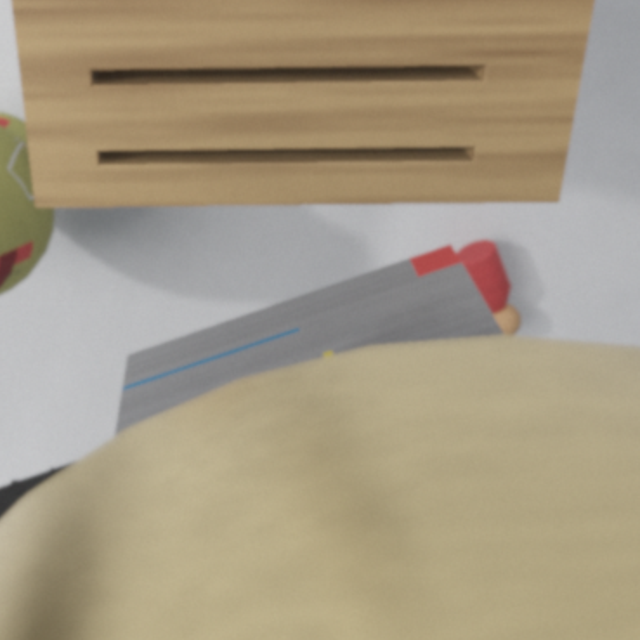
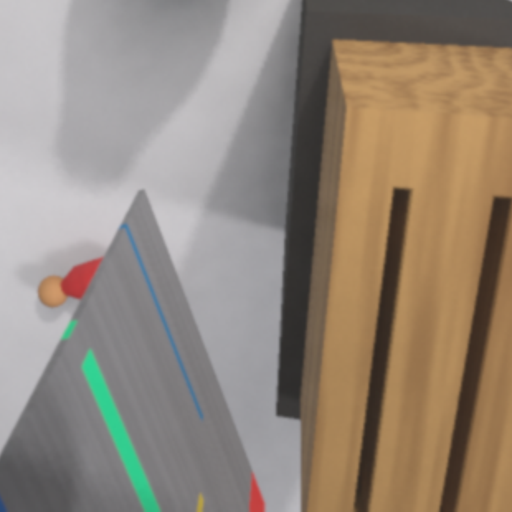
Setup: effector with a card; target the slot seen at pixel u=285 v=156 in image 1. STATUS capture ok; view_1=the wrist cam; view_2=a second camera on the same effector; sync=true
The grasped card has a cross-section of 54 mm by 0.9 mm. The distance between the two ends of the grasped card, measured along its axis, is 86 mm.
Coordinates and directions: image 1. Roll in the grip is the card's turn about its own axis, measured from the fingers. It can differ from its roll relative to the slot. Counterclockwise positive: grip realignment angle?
-20°
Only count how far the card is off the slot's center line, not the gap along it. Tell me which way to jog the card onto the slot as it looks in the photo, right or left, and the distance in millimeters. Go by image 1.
Right, 3 millimeters
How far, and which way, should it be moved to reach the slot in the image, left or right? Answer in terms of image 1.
3 mm right
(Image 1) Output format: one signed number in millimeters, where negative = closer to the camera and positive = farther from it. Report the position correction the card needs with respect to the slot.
-23
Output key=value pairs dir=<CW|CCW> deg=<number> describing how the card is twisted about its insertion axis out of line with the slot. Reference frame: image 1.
dir=CCW deg=20
